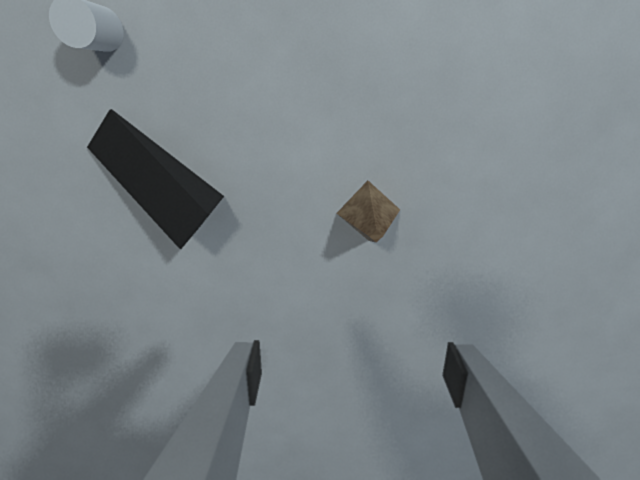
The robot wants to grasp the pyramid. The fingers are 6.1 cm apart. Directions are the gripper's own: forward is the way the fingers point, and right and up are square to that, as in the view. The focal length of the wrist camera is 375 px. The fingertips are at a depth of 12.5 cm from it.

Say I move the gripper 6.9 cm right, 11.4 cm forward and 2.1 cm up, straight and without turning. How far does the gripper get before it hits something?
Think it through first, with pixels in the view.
Path of the gripper's tip: [352, 357] to [457, 197]
Height above the table: 15.0 cm to 3.6 cm
Nothing is in the way.
Answer: All the way

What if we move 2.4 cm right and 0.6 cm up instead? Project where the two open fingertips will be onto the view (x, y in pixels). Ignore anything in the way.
[332, 342] and [520, 344]

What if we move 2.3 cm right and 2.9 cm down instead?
[329, 420] and [497, 422]

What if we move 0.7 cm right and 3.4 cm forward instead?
[290, 302] and [437, 303]

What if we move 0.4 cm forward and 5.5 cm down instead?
[270, 459] and [423, 461]
